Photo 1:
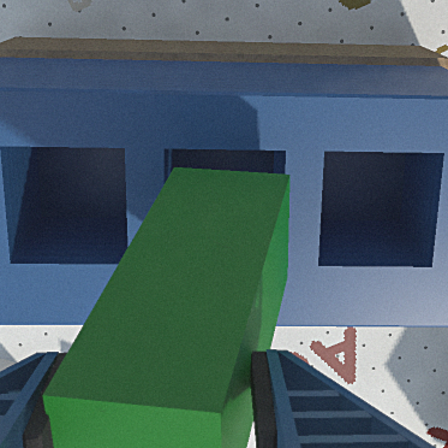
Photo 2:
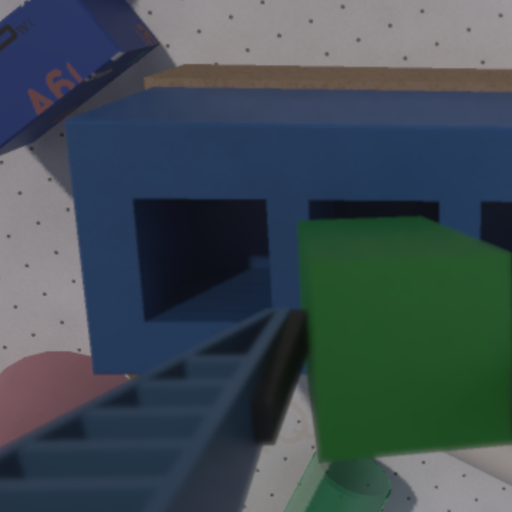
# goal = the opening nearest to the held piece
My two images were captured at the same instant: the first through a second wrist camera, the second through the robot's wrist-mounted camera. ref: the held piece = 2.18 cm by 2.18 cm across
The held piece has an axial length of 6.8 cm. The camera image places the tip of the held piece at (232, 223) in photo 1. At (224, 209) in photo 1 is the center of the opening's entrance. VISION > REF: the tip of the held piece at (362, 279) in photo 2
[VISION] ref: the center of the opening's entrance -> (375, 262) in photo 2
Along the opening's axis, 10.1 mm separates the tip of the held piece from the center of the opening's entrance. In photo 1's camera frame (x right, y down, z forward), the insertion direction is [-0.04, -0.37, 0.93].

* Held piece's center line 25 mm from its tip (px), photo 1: (206, 291)
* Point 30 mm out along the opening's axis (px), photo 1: (226, 256)
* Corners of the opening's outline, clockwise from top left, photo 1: (163, 148), (286, 150), (281, 265), (165, 264)
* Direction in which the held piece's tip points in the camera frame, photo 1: [0.15, -0.53, 0.83]
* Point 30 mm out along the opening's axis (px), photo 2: (358, 318)
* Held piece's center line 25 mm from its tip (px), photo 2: (376, 299)
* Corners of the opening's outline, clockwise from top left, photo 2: (308, 199), (439, 201), (439, 323), (313, 322)
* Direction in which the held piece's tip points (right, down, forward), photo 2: [-0.24, -0.10, 0.97]
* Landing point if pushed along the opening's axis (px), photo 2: (367, 262)
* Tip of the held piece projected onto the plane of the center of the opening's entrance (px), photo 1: (231, 209)
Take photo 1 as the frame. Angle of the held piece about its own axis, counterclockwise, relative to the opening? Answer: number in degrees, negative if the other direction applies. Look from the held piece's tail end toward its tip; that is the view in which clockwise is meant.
0.8
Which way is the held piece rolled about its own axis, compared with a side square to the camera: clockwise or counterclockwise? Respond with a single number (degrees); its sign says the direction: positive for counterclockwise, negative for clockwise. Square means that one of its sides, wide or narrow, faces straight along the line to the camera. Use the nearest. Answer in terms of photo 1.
19.4
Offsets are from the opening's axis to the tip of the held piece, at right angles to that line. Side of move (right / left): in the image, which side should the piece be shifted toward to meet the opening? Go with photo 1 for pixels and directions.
Left
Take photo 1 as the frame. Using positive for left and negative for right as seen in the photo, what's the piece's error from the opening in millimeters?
-1.5 mm
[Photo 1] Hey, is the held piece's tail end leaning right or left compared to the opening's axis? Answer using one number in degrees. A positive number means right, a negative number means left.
-11.6
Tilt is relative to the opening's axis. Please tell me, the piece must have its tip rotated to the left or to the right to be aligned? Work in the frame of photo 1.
To the left.
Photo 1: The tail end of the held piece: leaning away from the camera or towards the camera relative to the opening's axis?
Away
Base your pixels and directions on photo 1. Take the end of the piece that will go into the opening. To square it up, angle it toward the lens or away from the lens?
Away from the lens
